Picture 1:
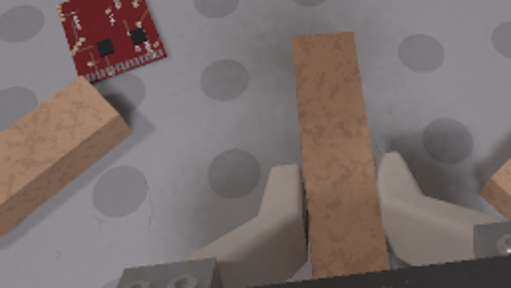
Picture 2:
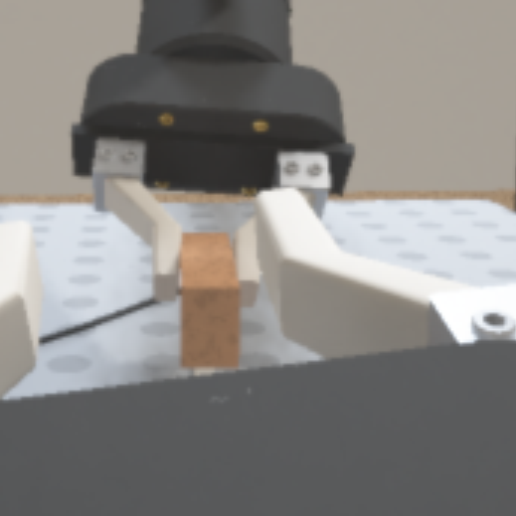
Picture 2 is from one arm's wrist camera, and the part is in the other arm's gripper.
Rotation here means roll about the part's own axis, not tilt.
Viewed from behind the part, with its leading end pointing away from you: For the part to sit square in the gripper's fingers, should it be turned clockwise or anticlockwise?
Anticlockwise
